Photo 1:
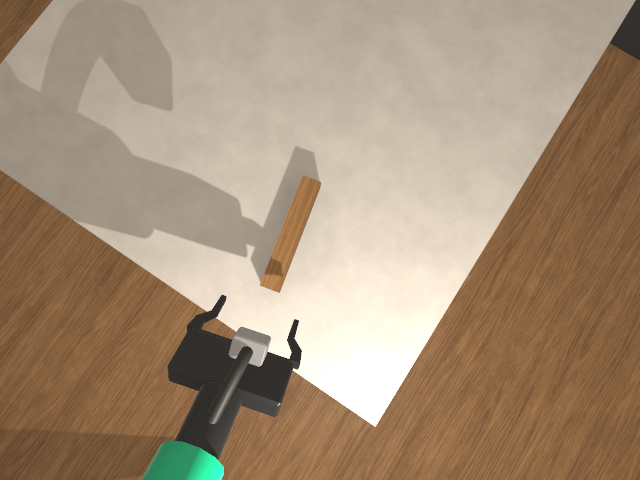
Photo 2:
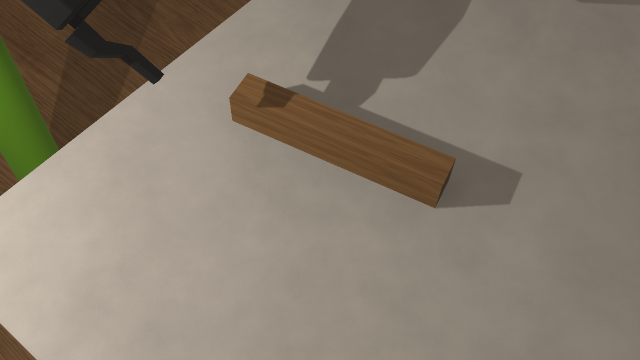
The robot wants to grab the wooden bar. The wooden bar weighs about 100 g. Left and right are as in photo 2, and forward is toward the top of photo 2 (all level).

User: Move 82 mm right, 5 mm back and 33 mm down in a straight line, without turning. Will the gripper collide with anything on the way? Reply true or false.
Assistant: false
